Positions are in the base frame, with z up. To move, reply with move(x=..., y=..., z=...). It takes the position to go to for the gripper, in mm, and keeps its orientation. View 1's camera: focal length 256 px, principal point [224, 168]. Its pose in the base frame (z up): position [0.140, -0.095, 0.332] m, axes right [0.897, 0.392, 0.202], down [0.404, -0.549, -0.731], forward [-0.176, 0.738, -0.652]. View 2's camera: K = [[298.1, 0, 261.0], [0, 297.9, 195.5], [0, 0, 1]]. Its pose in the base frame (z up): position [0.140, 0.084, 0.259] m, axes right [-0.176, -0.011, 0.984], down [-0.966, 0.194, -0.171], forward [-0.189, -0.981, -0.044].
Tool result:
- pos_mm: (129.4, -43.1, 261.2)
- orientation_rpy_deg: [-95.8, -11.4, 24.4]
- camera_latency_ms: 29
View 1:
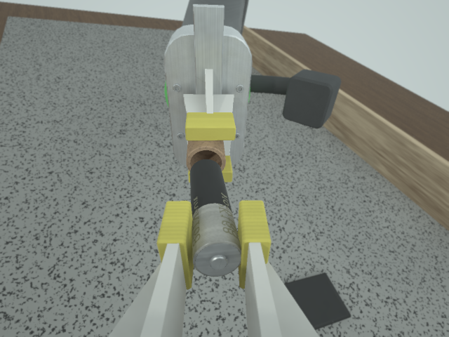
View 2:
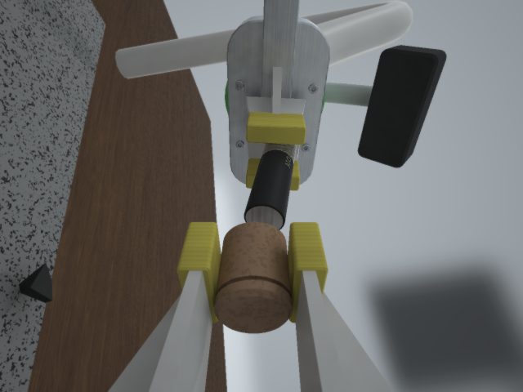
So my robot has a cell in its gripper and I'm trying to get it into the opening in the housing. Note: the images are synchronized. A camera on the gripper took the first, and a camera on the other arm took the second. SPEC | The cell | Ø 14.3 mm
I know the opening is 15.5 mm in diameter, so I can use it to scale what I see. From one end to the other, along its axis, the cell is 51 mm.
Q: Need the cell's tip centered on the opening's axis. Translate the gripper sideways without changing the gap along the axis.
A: move(x=130.1, y=-43.0, z=258.3)

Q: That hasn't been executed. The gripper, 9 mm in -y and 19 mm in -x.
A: move(x=110.4, y=-52.1, z=261.2)
